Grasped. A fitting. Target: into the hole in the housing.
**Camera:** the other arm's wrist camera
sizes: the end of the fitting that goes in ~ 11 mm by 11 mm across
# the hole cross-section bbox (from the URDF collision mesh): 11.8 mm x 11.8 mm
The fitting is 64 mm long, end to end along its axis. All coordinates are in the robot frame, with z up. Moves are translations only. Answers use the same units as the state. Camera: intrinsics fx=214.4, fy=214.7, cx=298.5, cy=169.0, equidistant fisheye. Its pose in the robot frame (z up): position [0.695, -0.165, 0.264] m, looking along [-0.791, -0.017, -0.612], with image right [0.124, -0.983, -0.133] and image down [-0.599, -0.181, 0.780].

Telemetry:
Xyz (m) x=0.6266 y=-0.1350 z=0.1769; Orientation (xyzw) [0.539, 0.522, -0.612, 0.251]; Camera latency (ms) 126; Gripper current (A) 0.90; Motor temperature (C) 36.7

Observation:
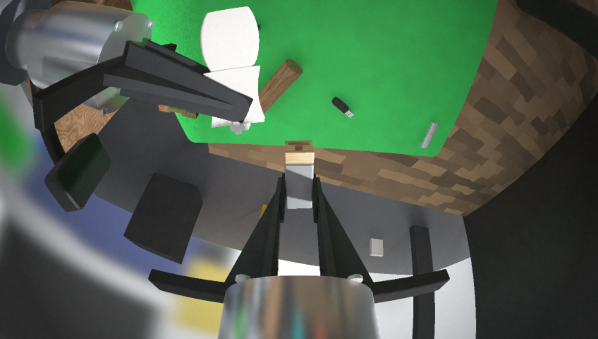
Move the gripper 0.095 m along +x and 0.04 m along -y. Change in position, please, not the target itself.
x=0.0950 y=-0.0400 z=0.0000
